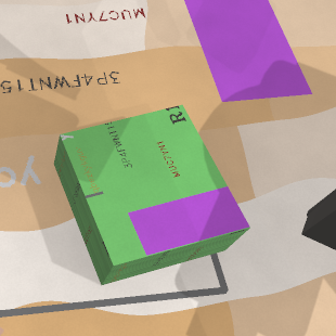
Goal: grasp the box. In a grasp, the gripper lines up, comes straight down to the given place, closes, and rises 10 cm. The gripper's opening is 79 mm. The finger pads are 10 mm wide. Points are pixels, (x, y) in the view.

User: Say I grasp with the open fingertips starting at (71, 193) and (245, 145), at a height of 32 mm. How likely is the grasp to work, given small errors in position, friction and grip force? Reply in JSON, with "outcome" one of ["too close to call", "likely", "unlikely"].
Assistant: {"outcome": "unlikely"}
